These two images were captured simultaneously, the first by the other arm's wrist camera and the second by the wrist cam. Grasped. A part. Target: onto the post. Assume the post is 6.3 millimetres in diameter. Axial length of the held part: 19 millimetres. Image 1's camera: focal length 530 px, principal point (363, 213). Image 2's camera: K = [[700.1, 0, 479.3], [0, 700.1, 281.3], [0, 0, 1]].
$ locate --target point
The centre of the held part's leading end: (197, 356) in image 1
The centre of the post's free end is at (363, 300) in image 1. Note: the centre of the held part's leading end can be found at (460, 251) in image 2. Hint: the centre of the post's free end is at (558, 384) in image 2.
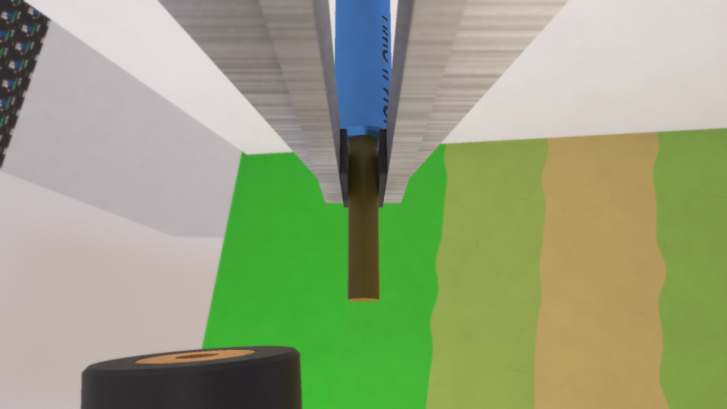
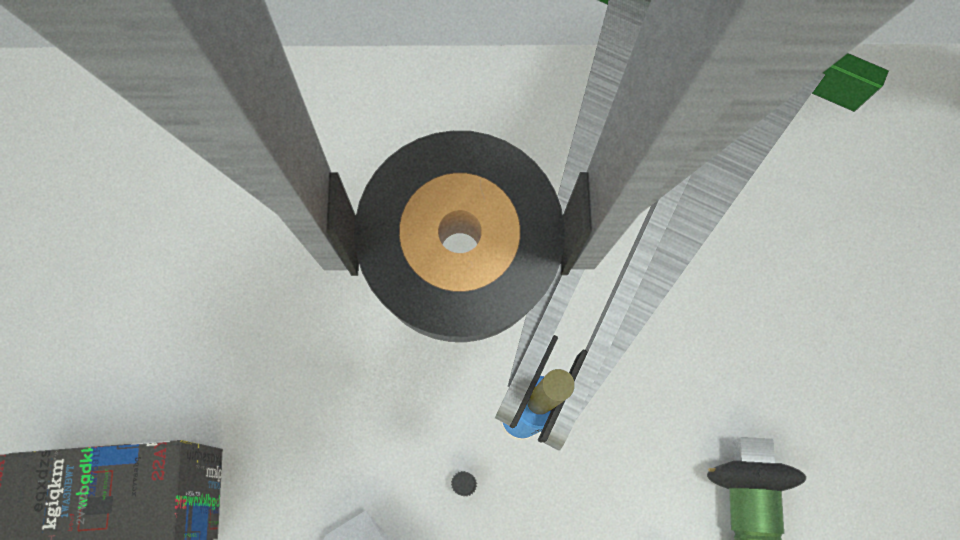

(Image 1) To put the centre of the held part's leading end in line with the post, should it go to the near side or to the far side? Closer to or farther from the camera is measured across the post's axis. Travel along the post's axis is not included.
Far side
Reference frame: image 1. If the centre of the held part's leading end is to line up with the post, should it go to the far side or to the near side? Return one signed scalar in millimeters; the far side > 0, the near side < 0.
8.6
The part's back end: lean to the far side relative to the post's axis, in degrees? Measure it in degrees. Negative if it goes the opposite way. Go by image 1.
6
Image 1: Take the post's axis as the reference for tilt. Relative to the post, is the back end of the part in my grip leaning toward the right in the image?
Yes
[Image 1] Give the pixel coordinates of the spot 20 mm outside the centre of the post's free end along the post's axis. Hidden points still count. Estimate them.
(363, 407)
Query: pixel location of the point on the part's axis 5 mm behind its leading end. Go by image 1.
(197, 386)
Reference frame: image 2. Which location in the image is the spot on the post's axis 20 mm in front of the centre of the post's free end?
(574, 370)
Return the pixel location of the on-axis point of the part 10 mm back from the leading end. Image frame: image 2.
(459, 241)
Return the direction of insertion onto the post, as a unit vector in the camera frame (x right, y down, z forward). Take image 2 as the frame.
[-0.03, 0.26, 0.96]
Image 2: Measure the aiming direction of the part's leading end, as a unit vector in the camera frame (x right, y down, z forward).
[-0.03, 0.14, 0.99]
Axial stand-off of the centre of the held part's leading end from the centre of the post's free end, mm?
10.8 mm
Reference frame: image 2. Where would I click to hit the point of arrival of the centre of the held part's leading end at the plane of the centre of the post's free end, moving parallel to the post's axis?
(460, 267)
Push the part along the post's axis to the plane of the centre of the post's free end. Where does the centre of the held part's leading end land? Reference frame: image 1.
(202, 291)
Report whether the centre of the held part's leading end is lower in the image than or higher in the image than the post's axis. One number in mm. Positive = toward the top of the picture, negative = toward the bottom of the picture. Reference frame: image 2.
23.9
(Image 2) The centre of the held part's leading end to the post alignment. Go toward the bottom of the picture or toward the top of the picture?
Down
